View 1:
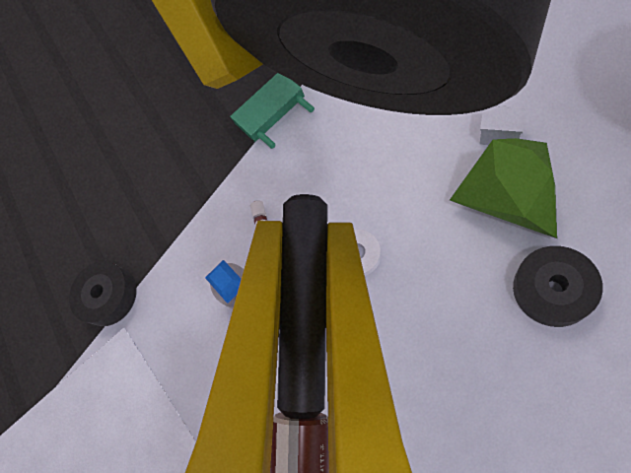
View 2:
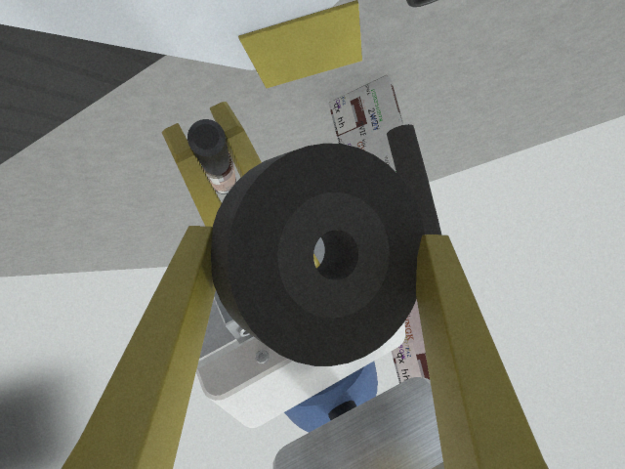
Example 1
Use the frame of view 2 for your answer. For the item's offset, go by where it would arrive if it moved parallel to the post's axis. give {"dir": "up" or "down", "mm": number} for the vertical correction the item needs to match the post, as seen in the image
{"dir": "up", "mm": 24.4}

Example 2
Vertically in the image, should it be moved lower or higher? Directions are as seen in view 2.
Higher

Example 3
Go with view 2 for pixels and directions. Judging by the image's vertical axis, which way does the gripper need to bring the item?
Up

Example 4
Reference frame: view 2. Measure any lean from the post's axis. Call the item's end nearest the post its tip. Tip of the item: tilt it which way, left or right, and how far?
17° to the right

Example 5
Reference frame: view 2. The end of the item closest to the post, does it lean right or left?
It leans left.

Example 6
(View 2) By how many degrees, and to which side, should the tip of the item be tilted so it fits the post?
17° to the right

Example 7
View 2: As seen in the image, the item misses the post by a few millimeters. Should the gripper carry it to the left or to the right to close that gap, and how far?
To the left, 20.2 mm
